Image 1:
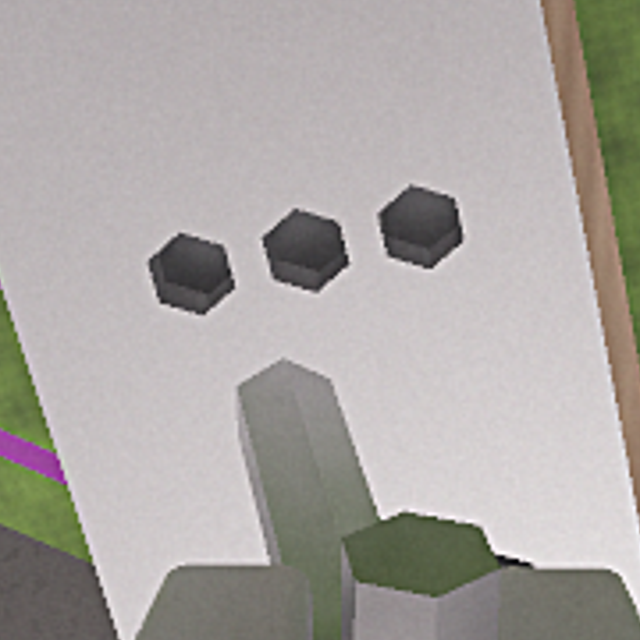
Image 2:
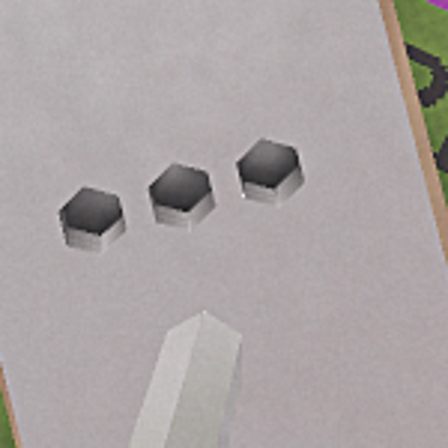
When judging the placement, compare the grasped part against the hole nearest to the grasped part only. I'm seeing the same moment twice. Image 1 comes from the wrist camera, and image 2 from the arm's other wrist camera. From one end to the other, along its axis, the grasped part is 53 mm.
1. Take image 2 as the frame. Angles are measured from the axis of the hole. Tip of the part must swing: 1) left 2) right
1
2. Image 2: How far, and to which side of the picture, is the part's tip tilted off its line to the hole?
10° to the right
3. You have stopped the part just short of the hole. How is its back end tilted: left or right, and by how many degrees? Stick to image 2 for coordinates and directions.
Left, 10°
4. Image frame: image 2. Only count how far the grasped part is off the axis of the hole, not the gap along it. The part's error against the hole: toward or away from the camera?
Away
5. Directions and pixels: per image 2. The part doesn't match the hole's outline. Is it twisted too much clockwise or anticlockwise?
clockwise
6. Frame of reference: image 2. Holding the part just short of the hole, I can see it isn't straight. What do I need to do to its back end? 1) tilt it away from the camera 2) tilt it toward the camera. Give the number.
1
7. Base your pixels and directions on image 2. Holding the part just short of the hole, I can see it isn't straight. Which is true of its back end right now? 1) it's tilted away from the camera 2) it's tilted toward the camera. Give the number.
2
